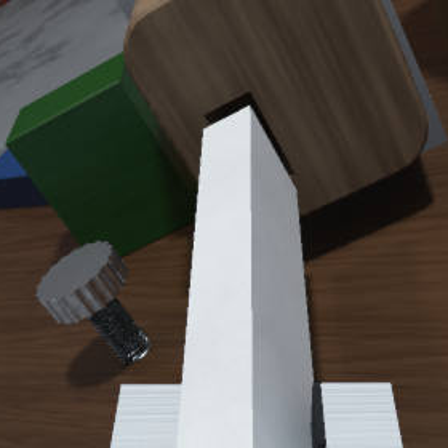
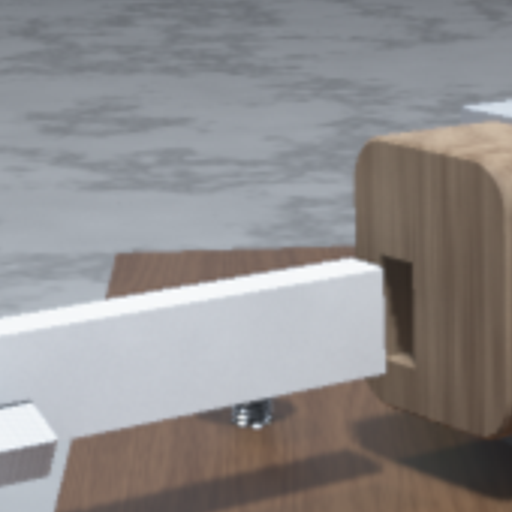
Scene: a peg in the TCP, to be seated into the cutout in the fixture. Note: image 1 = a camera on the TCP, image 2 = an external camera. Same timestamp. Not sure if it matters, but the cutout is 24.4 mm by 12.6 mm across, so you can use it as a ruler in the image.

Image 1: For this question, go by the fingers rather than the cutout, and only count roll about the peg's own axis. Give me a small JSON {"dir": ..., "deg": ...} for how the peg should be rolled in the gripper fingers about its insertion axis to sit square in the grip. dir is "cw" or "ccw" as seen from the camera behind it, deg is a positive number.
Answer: {"dir": "cw", "deg": 28}
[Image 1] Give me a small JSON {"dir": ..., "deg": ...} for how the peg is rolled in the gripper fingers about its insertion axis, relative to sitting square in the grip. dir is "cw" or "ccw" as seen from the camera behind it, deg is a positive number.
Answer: {"dir": "ccw", "deg": 28}
